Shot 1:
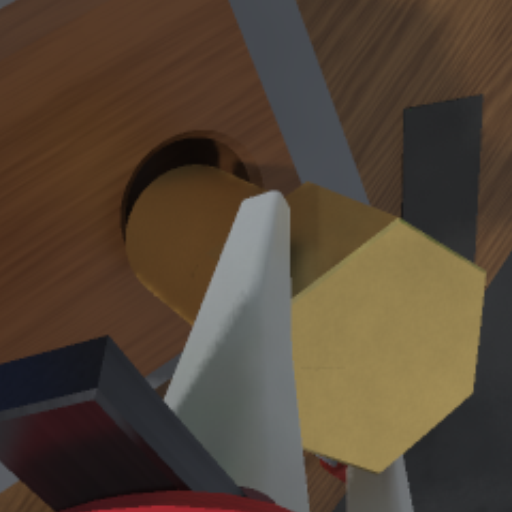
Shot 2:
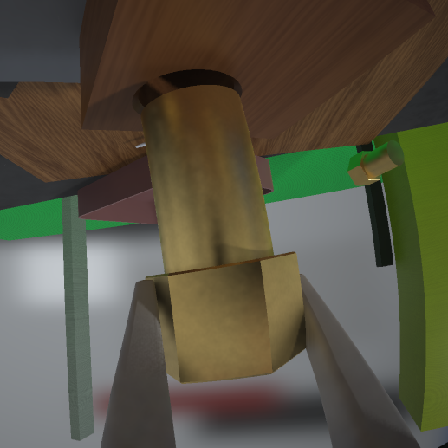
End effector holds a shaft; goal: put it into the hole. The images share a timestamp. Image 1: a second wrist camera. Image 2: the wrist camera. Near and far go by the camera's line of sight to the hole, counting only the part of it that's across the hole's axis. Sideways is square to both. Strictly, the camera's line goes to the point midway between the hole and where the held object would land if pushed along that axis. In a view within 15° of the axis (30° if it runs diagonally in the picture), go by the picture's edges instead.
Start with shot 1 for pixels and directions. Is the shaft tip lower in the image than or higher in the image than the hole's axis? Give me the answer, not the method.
lower
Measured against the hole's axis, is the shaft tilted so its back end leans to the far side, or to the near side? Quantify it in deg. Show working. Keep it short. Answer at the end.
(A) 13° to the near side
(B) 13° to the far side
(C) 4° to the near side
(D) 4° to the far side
If it were straight, the shaft would be seen about 33° from end-on
It's seen about 29° from end-on
Its back end leans 33 - 29 = 4° to the near side, so its leading end points to the far side
So: C
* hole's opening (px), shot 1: [194, 207]
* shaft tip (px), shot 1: [191, 233]
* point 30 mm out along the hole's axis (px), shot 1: [267, 258]
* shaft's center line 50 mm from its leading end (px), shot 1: [326, 316]
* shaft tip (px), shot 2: [190, 109]
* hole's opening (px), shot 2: [187, 99]
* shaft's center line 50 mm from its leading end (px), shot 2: [223, 296]
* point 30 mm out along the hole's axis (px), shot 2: [200, 200]
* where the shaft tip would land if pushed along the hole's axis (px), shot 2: [188, 91]
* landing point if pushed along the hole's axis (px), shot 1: [179, 224]
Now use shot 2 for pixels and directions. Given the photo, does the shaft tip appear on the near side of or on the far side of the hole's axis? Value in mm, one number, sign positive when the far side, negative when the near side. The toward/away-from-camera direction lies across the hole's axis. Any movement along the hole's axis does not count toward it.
-4.6
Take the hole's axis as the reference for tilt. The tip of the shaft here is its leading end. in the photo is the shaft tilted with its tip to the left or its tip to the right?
left
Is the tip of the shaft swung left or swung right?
It's swung left.
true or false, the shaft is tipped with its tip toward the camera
true
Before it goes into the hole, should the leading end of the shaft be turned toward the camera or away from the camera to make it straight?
away
